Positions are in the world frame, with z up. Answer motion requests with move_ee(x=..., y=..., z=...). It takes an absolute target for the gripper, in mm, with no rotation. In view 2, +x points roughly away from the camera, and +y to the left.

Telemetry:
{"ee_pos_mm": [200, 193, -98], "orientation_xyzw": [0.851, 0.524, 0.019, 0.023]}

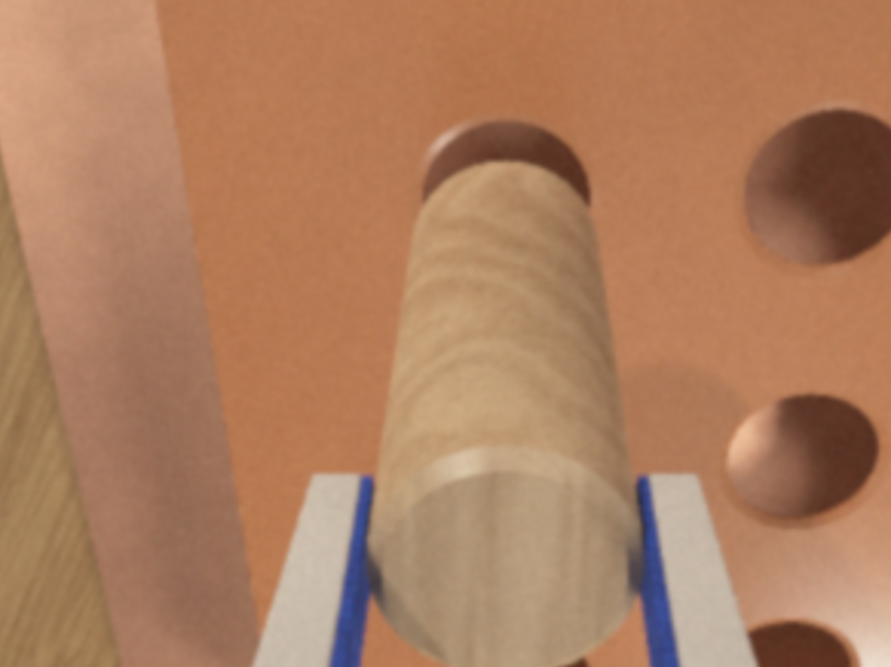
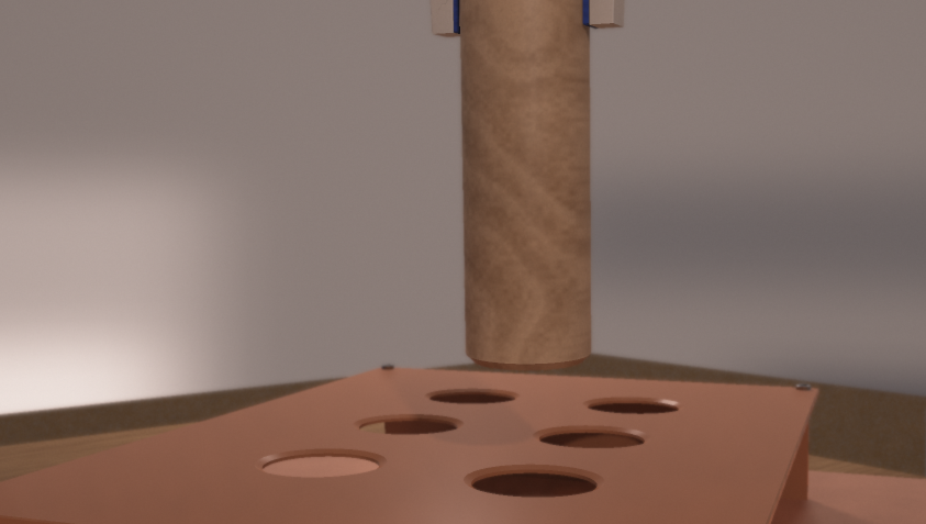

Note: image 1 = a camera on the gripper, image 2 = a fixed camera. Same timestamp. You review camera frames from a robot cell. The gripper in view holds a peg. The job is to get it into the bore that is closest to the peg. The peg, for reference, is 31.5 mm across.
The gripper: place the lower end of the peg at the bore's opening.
move_ee(x=206, y=191, z=-130)
